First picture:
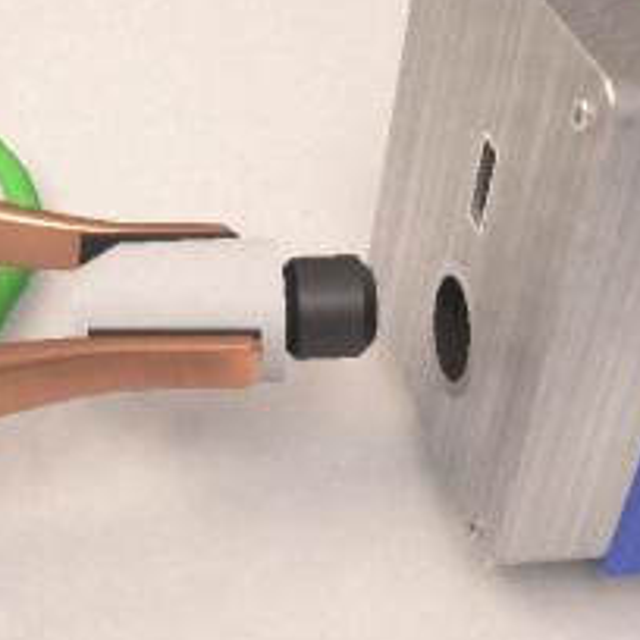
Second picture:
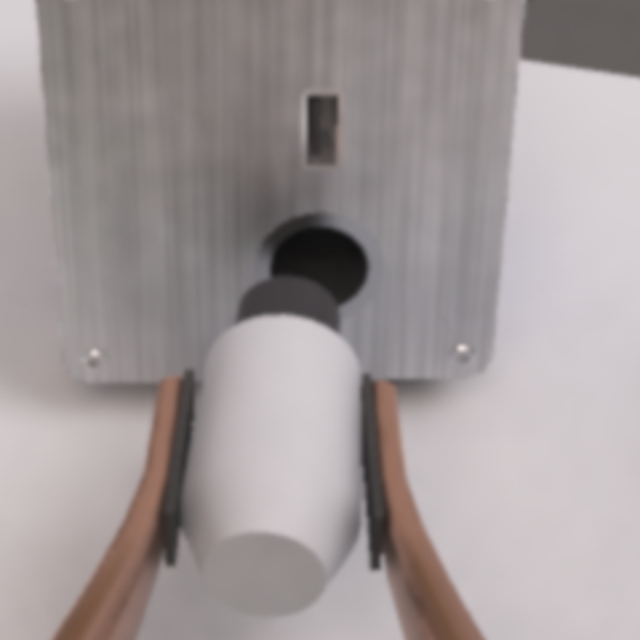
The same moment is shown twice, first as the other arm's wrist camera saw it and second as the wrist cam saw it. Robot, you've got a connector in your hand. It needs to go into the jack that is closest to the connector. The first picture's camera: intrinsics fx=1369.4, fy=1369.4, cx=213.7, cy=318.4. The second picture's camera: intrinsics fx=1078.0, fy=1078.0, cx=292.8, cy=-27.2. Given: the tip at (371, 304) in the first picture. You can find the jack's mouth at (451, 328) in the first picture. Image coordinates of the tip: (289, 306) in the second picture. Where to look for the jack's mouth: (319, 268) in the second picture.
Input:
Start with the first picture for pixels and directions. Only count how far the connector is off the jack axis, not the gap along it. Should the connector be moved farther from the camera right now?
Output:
No

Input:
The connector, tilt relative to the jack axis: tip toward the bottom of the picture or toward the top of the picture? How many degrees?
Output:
0°

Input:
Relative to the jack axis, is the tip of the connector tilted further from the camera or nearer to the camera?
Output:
nearer

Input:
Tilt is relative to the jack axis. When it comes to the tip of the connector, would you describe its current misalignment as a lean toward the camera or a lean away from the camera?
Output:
Toward
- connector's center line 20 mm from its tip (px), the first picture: (238, 311)
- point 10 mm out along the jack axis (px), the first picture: (386, 331)
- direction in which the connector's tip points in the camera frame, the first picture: [1.00, -0.05, 0.04]
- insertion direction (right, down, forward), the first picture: [0.99, -0.04, 0.17]
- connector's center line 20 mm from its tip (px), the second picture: (279, 410)
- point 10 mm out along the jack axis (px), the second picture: (322, 307)
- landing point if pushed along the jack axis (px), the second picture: (287, 263)
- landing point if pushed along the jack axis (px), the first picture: (442, 302)

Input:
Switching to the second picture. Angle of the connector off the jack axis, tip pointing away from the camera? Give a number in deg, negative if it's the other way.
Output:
-4

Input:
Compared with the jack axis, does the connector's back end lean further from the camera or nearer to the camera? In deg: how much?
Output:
4° further

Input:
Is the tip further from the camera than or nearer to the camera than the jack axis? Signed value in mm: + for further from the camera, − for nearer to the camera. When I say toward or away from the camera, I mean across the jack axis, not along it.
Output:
-1.4

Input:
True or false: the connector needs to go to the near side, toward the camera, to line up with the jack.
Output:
False
